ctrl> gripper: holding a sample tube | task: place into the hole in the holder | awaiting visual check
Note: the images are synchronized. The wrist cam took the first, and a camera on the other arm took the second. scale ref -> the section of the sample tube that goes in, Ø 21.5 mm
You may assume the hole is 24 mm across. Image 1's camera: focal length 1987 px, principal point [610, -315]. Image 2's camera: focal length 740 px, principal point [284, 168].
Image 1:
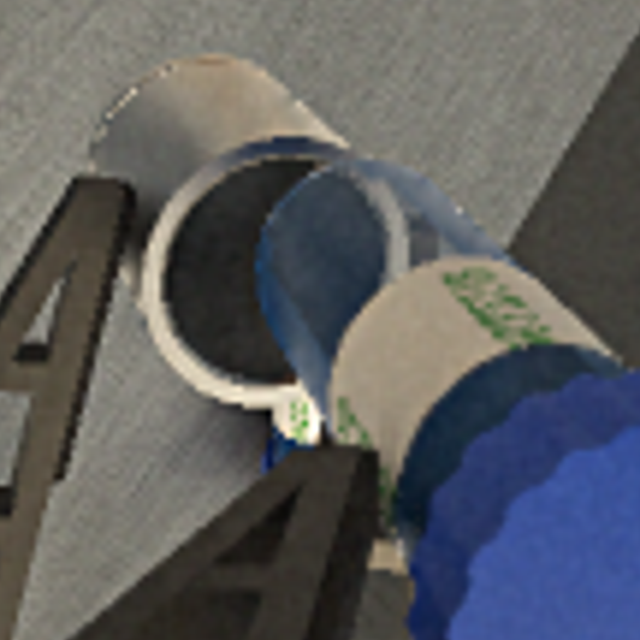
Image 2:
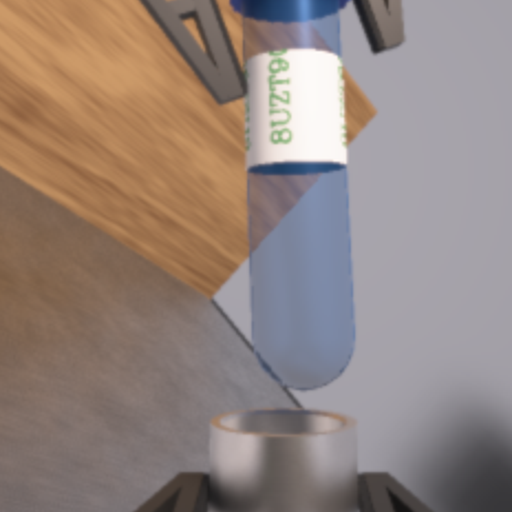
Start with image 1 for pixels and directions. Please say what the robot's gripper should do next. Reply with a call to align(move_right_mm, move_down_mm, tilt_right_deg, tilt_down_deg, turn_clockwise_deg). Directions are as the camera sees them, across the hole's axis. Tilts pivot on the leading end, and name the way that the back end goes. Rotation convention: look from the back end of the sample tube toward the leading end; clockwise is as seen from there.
align(-5.5, 4.3, 2, 1, 0)
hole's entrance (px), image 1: [278, 270]
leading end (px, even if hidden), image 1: [341, 239]
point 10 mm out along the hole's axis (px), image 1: [300, 298]
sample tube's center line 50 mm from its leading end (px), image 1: [469, 402]
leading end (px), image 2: [305, 389]
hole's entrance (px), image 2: [284, 420]
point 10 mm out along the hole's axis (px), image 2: [284, 368]
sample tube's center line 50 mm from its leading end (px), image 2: [295, 148]
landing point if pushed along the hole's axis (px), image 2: [305, 415]
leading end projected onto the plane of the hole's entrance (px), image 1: [329, 225]
